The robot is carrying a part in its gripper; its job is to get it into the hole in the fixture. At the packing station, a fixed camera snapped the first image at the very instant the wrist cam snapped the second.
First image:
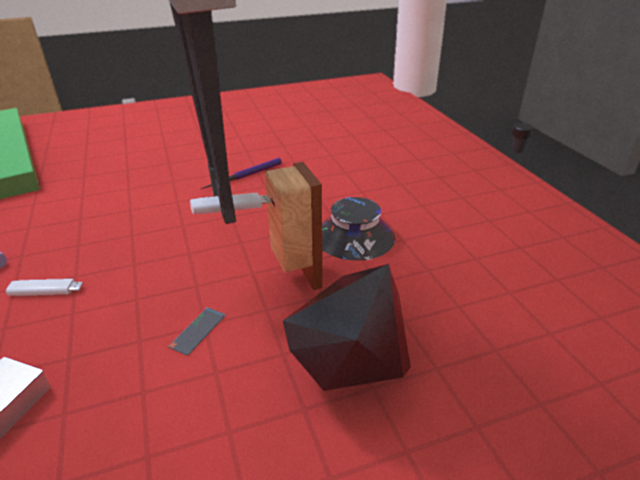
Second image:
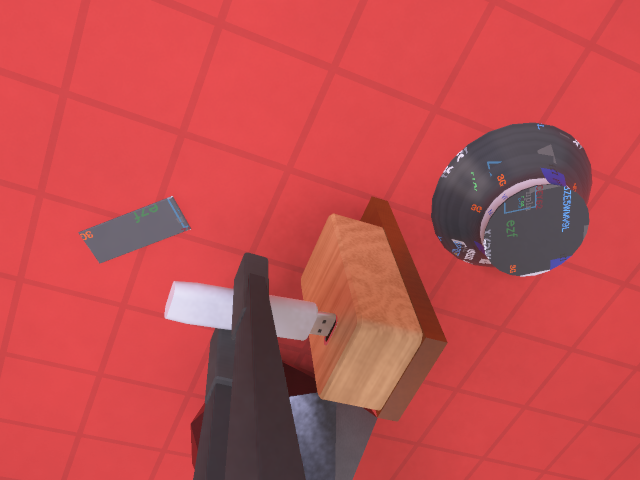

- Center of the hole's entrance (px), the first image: [273, 202]
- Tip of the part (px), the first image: [269, 198]
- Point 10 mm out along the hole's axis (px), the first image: [257, 205]
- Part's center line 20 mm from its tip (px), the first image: [239, 202]
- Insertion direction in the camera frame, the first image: [0.93, -0.22, 0.29]
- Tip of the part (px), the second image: [331, 325]
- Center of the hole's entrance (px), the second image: [330, 330]
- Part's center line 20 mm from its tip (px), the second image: [268, 315]
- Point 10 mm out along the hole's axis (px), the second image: [300, 323]
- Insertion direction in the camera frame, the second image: [0.93, 0.25, 0.28]
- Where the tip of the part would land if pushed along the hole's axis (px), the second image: [334, 326]
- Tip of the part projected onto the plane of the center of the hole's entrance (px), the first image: [271, 198]
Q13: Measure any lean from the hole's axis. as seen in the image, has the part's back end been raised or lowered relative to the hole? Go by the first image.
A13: it's been raised.
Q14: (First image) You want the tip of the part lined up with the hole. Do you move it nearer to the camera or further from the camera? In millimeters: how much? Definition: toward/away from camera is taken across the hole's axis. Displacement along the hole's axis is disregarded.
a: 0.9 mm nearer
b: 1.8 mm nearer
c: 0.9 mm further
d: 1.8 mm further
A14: b
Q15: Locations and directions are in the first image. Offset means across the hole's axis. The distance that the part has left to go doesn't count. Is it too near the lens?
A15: No
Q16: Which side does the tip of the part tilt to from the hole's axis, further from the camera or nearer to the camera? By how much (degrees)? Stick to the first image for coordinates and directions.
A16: 4° further
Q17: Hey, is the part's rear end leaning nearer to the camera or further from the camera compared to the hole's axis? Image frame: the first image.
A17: Nearer
